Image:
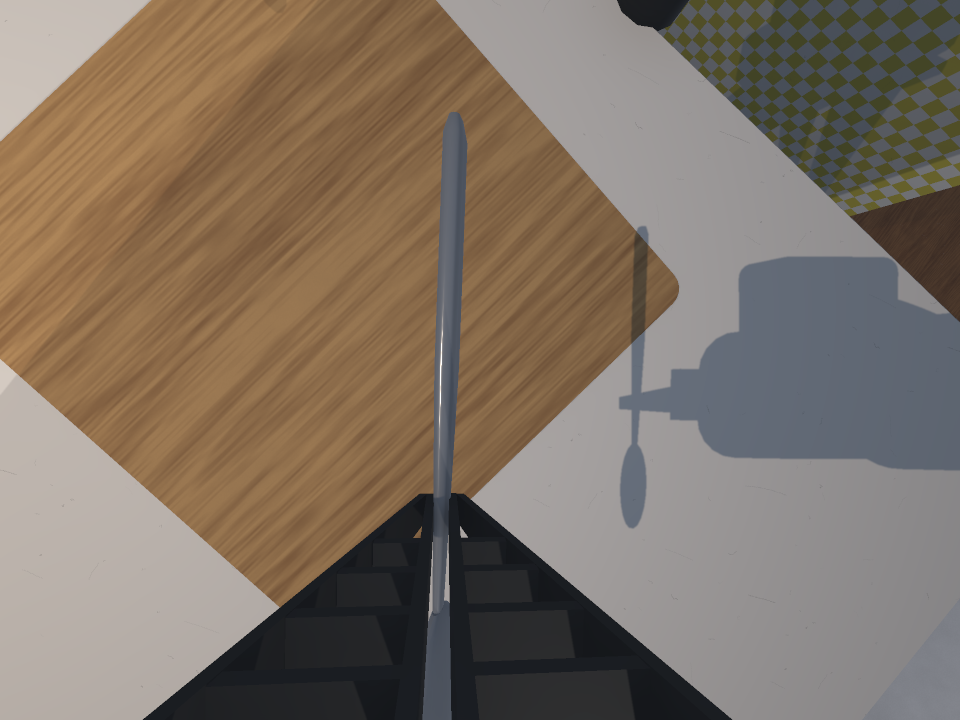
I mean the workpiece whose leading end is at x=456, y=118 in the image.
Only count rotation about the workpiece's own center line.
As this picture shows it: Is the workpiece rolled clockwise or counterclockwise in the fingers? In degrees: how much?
17 degrees counterclockwise

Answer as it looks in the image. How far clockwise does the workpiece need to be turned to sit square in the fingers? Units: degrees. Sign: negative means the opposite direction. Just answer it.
17

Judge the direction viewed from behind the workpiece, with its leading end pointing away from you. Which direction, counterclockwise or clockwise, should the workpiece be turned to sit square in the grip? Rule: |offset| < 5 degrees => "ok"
clockwise
